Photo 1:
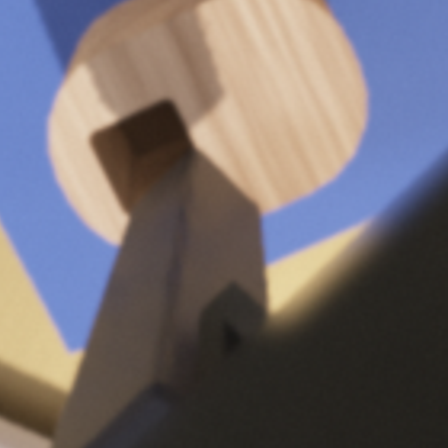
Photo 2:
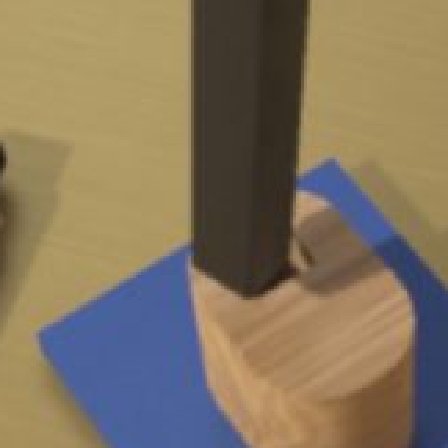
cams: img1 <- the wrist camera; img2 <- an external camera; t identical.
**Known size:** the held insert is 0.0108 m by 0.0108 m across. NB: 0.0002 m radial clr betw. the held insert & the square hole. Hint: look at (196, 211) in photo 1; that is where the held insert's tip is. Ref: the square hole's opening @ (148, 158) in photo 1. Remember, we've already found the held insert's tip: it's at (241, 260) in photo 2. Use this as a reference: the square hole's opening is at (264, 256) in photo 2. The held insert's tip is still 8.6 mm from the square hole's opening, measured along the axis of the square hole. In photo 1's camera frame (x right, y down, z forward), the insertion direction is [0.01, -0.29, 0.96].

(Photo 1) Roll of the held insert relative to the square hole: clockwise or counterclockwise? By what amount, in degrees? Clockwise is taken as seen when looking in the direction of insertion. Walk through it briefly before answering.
Across its leading end, its midline runs from (165, 181) to (226, 240)
Matched to the square hole, that would run from (177, 172) to (214, 249)
So it's rolled about 20° counterclockwise
=> Counterclockwise, 20°
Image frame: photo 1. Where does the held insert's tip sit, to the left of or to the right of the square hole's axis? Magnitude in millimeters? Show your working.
Leading end at (196, 211), square hole at (148, 158)
Gap along the axis ≈ 8.6 mm
Pushed straight in, it lands at (195, 189)
Its miss has a component of 48.6 px right
Scale that way ≈ 8.59 px/mm
Offset = 48.6 / 8.59 = 5.7 mm
=> Right, 5.7 mm
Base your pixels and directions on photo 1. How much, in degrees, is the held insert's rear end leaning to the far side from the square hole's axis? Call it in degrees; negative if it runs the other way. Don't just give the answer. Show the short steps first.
Leading end at (196, 211)
50 mm back along its center line: (180, 342)
If it were straight, that would be at (198, 400)
The difference has a component of 56.1 px to the near side
At about 12.04 px/mm, that's 56.1 / 12.04 = 4.7 mm
Its rear end leans asin(4.7 / 50) = 5° that way, so its leading end points to the far side
=> -5
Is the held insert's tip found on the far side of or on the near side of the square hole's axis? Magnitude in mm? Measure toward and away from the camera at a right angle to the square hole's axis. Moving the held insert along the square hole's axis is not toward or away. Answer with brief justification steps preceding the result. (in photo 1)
Photo 1: leading end at (196, 211), square hole at (148, 158)
Photo 2: leading end at (241, 260), square hole at (264, 256)
Let g be the gap along the axis, d the offset away from photo 1's camera, and s the offset to the right in photo 1
s ≈ 5.7 mm
In photo 1 it looks 5.2 mm out along the axis: 0.26 g + 0.96 d - 0.06 s = 5.2
In photo 2 it looks -0.3 mm out along the axis: 0.53 g - 0.01 d - 0.85 s = -0.3
Solving: g = 8.6 mm, d = 3.4 mm
=> Far side, 3.4 mm
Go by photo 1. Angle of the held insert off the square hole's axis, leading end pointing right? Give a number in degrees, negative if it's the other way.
2
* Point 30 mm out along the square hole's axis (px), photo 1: (139, 239)
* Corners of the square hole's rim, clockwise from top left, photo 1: (83, 135), (171, 94), (212, 180), (126, 220)
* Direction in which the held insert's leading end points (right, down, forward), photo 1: [0.04, -0.20, 0.98]
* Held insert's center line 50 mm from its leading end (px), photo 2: (249, 31)
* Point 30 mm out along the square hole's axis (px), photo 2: (251, 139)
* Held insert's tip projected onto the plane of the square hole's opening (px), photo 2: (245, 291)
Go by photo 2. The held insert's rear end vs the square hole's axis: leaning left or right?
Right
